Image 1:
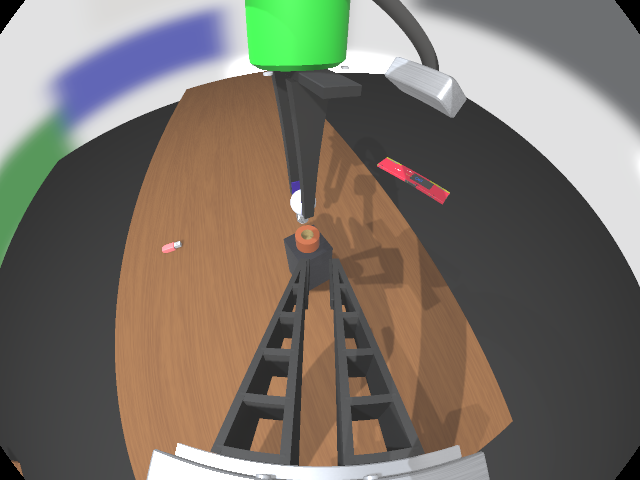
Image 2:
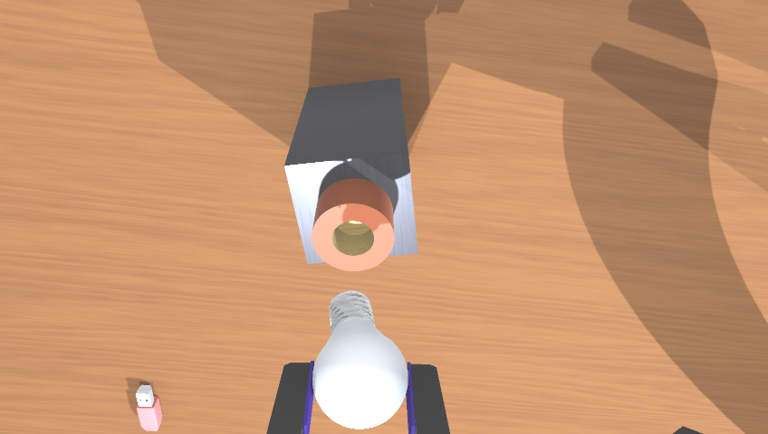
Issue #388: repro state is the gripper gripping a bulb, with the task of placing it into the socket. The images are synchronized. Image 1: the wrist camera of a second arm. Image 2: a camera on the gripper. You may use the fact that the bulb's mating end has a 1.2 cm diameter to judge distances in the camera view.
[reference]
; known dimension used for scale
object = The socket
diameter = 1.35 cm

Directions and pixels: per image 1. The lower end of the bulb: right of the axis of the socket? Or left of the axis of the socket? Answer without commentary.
left
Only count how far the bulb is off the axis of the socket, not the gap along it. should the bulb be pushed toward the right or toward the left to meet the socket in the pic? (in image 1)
toward the right
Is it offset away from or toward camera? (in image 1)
Toward
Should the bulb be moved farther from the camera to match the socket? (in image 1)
Yes
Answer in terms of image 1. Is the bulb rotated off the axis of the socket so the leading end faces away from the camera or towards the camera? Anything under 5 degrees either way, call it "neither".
away
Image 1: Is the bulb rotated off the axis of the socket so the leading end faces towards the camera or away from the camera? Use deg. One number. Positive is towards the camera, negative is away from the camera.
-7.3
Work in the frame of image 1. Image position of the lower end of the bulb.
(302, 218)
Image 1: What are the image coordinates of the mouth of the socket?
(307, 234)
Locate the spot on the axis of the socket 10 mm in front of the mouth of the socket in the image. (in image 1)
(307, 228)
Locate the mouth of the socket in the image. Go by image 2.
(353, 238)
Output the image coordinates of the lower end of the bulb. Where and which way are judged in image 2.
(349, 305)
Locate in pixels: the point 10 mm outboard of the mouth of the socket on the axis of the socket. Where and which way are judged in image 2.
(351, 257)
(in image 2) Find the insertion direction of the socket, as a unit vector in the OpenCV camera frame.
[-0.01, -0.54, 0.84]
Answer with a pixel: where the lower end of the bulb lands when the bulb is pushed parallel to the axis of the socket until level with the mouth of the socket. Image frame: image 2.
(353, 248)
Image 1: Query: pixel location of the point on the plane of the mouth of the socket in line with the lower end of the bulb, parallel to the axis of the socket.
(303, 235)
